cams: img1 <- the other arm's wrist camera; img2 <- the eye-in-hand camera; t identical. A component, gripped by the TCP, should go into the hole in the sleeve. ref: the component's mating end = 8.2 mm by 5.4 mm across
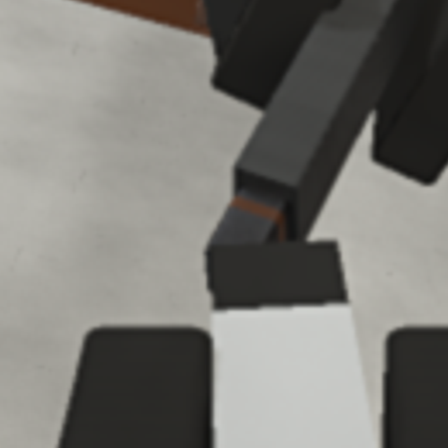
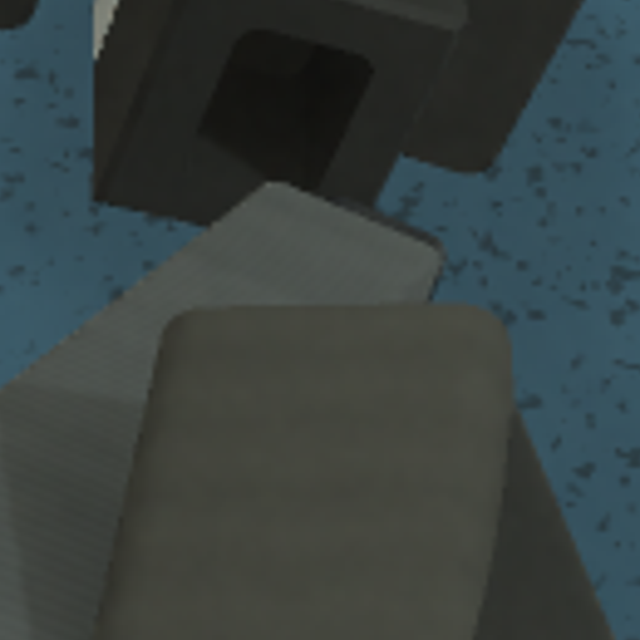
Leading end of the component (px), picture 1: (230, 280)
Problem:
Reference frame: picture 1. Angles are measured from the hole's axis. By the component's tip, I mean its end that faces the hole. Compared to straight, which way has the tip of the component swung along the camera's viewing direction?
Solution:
Away from the camera
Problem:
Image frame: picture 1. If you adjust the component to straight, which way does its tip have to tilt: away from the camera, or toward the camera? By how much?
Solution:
Toward the camera, 20 degrees
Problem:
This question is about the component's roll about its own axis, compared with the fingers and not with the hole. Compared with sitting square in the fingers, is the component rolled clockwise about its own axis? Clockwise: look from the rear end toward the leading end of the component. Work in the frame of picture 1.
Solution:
Yes
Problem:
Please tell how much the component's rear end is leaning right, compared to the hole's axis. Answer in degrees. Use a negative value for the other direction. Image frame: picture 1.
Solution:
28
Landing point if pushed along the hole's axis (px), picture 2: (347, 185)
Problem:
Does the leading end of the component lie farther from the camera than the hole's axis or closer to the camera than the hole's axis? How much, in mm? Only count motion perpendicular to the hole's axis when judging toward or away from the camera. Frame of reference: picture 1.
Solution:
2 mm farther
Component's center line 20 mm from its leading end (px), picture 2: (190, 487)
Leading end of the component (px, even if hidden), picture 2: (358, 305)
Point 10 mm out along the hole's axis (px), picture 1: (268, 239)
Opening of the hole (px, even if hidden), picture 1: (275, 303)
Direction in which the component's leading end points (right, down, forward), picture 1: [-0.38, 0.73, -0.57]
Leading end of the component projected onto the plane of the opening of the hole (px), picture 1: (232, 327)
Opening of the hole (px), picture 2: (277, 119)
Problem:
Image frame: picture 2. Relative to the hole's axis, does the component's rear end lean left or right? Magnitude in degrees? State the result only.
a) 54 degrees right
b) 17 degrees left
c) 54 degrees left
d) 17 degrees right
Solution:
b
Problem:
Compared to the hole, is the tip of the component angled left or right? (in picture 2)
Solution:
Right.
